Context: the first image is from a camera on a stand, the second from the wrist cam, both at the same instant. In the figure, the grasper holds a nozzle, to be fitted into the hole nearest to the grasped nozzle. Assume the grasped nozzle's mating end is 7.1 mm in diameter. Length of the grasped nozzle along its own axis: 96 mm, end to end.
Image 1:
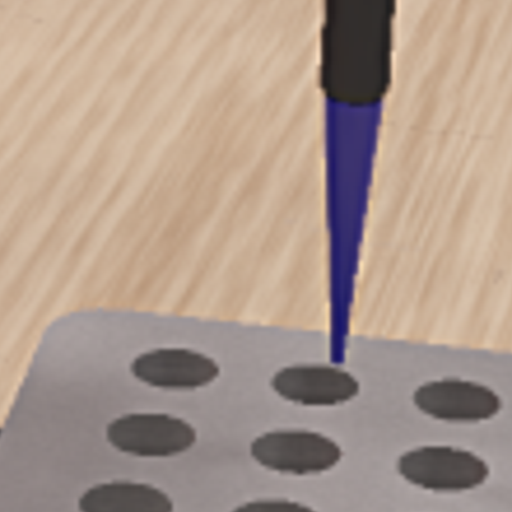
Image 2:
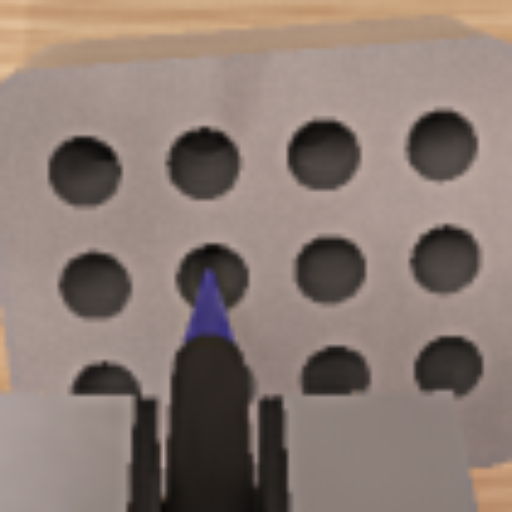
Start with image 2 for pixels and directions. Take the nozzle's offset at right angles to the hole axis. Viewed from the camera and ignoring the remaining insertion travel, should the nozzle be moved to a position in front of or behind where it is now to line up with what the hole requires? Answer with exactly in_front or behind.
behind

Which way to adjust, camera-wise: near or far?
Far.
